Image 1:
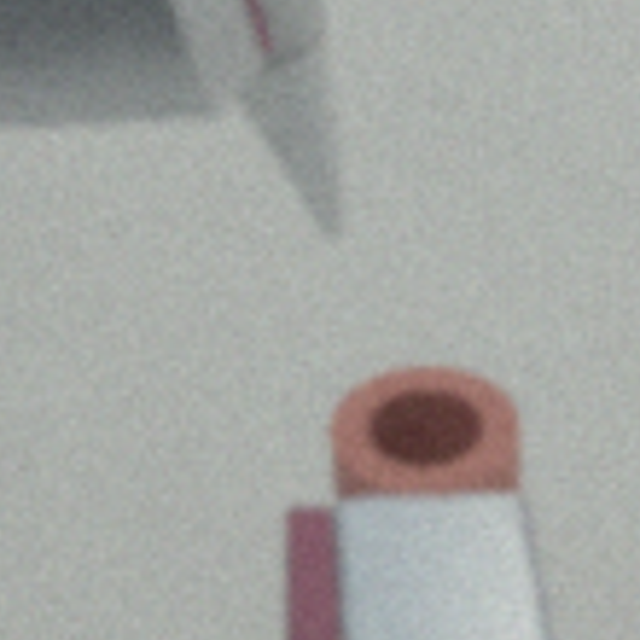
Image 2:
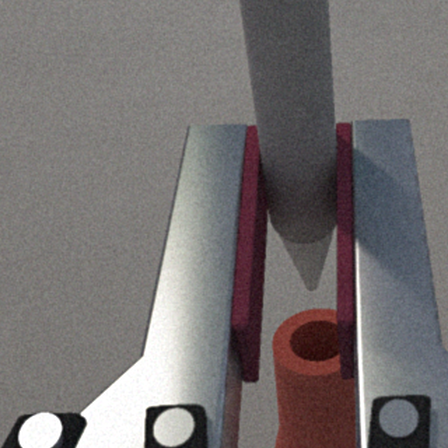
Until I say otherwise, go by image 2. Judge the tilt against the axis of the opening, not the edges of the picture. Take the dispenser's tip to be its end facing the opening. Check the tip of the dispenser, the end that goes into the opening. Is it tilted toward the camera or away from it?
Away from it

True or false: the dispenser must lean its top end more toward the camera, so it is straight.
False

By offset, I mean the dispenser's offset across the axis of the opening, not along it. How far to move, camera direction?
8 mm away from the camera.
